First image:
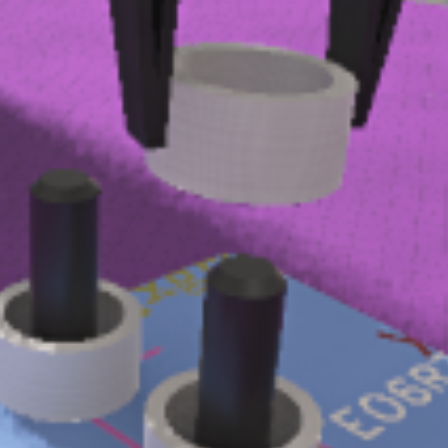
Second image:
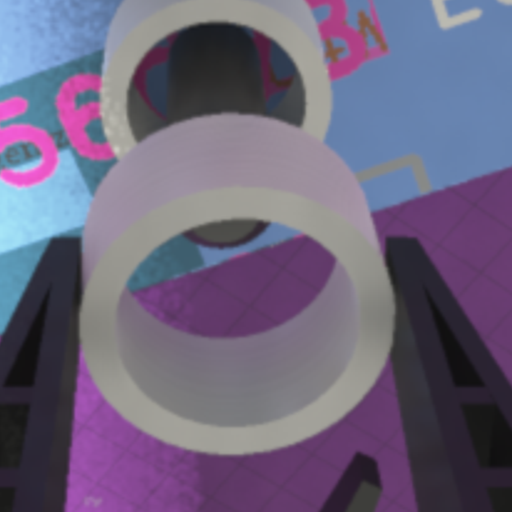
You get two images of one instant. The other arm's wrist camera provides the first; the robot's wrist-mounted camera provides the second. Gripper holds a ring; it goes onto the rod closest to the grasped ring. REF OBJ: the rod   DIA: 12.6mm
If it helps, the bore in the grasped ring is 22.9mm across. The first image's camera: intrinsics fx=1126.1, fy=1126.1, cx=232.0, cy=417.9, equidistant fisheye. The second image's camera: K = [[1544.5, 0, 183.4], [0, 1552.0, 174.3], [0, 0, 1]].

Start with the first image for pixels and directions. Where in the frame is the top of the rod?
(247, 266)
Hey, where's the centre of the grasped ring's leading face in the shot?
(244, 167)
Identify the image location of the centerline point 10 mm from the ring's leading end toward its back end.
(251, 104)
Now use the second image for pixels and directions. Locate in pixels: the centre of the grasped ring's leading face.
(227, 243)
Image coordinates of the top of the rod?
(222, 209)
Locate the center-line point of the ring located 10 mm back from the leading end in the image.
(234, 296)
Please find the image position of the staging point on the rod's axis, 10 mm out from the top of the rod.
(225, 255)
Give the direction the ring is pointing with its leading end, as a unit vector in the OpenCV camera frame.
[-0.04, -0.46, 0.89]
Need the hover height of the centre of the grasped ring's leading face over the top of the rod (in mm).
14.7
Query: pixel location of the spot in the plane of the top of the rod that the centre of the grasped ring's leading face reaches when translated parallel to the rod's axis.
(223, 176)
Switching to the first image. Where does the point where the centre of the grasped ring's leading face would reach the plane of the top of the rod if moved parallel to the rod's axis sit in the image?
(236, 255)
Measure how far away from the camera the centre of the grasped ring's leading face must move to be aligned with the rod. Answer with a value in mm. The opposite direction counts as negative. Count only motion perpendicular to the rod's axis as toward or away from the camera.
-3.6
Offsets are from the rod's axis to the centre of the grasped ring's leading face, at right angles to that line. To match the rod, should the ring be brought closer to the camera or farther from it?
Closer
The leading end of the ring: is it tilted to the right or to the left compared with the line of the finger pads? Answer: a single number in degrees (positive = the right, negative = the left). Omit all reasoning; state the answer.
-2
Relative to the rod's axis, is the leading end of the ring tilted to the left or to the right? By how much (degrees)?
1° left
